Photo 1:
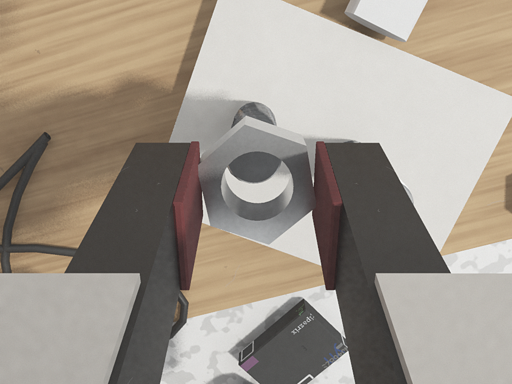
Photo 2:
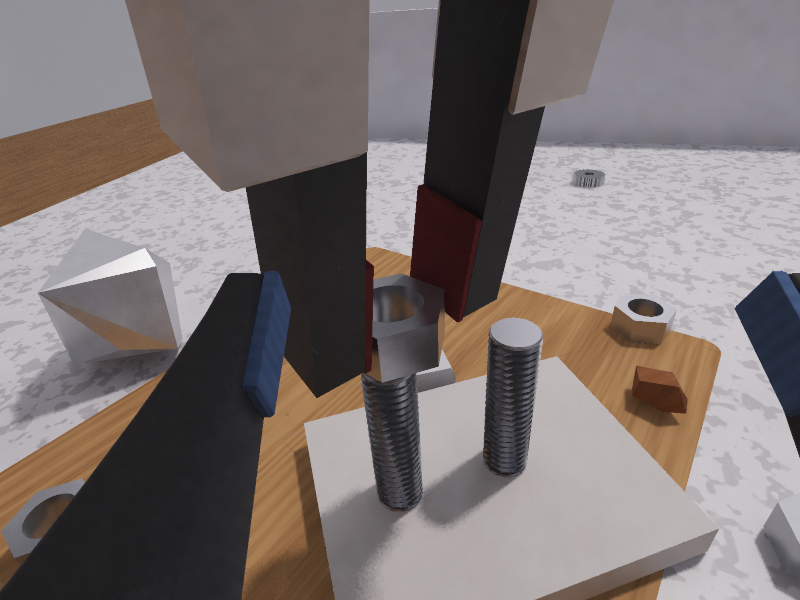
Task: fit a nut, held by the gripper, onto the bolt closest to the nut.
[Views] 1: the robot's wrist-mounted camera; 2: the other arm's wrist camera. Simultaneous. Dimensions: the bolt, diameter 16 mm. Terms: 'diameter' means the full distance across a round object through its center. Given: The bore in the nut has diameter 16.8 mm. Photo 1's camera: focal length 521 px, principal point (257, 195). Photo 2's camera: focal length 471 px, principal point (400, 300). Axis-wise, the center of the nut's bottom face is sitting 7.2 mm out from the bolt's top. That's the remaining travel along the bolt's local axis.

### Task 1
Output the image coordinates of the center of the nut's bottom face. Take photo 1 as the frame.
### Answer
(257, 172)

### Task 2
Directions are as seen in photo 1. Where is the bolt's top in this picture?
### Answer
(253, 156)

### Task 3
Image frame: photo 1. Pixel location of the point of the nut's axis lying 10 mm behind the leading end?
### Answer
(257, 182)

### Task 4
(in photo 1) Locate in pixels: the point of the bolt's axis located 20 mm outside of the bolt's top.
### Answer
(253, 175)

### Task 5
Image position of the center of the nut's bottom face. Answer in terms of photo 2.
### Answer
(394, 345)

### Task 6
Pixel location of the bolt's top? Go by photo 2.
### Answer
(387, 363)

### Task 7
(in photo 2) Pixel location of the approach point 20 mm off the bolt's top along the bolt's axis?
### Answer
(381, 303)

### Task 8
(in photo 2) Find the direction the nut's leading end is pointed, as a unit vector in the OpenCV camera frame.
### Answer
[0.06, 0.84, 0.54]

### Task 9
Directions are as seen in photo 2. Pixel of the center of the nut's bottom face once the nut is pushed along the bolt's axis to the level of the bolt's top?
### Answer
(395, 366)

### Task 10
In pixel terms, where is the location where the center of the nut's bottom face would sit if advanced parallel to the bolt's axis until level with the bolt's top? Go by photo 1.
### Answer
(257, 165)

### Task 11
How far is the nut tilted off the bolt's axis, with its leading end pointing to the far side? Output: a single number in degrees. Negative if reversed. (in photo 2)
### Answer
0

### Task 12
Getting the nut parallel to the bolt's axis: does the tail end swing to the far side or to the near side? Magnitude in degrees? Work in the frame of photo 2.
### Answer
0°

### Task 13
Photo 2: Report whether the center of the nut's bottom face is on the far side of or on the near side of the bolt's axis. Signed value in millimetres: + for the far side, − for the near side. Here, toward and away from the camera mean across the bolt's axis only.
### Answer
-1.4
